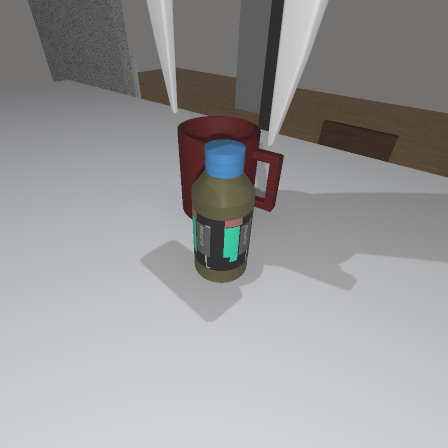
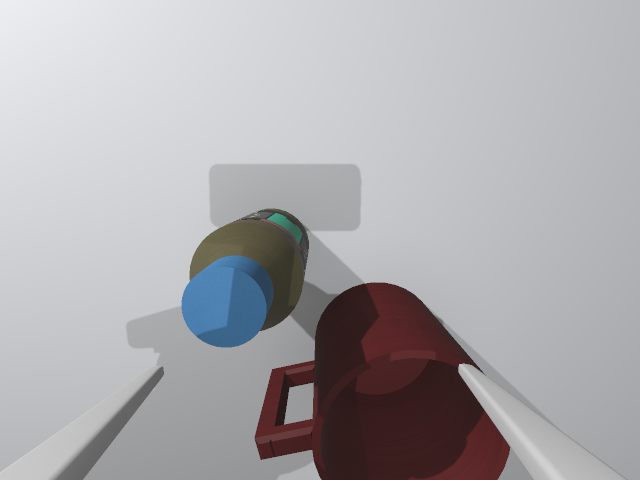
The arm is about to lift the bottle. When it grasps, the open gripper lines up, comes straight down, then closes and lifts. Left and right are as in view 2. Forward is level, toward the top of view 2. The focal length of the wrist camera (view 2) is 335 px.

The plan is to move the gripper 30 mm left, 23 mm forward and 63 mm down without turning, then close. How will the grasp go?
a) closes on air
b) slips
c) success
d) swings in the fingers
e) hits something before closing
c

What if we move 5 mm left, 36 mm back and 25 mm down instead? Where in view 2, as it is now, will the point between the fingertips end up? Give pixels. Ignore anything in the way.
(301, 415)

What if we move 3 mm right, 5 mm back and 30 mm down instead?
(320, 340)
